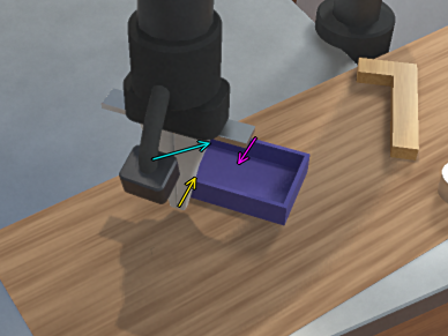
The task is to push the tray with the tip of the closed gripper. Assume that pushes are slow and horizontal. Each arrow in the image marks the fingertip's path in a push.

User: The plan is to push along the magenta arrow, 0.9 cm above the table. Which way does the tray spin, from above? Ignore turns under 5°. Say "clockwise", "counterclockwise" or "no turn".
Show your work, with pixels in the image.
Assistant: The push goes from (255, 138) to (238, 163).
In the image, it goes mostly down.
The center of mass is at (233, 173).
The push's line passes through the center of mass.
Pushing down, through the center of mass, slides it with almost no turn.
Answer: no turn
